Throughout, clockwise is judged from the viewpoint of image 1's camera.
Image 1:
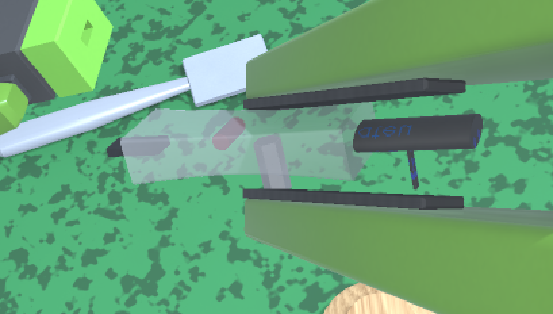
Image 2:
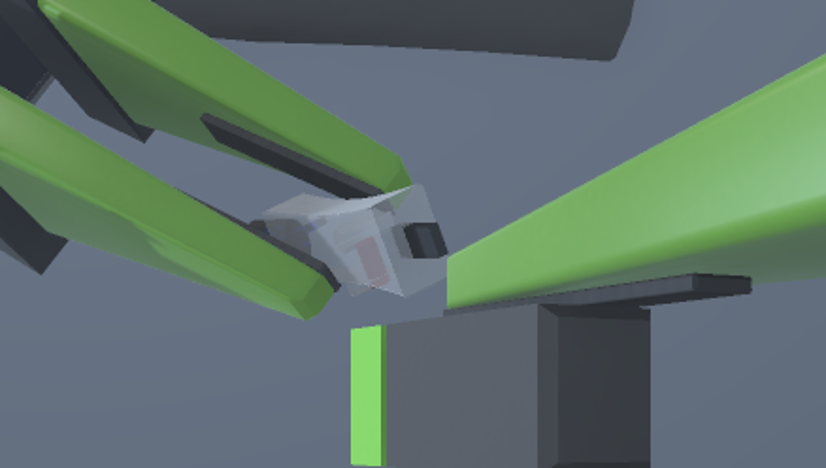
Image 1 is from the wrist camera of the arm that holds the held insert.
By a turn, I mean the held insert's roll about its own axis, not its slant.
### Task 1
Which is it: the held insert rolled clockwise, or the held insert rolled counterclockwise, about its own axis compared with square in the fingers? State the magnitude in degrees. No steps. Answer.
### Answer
Counterclockwise, 27 degrees

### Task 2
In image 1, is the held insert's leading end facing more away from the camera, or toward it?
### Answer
Away

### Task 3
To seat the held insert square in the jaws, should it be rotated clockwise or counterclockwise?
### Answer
Clockwise
